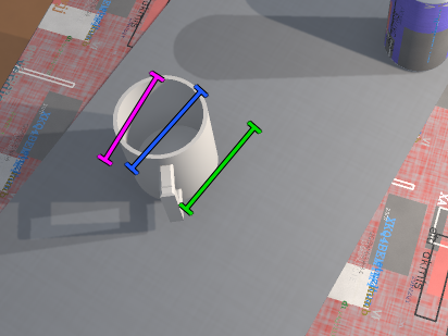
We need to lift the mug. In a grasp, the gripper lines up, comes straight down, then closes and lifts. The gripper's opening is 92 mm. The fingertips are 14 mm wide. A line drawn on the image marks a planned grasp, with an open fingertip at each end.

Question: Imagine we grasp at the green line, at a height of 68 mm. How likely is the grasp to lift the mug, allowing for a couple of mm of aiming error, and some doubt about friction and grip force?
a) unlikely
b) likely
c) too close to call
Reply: a
